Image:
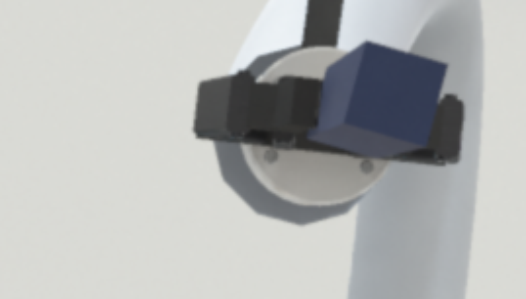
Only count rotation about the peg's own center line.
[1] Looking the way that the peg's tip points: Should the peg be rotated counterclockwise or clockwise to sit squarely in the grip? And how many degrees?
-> 9.5° clockwise
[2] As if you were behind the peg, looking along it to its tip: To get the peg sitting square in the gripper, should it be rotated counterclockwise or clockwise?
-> clockwise
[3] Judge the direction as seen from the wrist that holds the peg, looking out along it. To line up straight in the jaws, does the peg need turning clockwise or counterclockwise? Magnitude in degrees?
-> 9.5° clockwise
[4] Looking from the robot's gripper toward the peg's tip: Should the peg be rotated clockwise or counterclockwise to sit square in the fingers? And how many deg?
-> 9.5° clockwise
